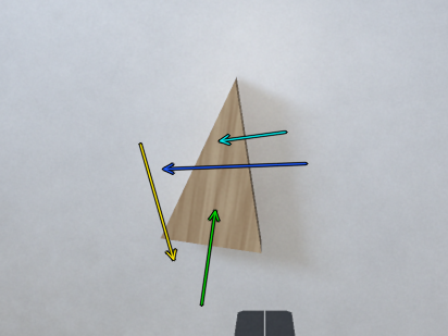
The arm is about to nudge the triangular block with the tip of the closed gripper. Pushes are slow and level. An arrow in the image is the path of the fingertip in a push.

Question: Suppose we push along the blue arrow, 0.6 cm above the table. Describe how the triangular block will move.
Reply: It slides, and turns counterclockwise by about 60° (seen from above).
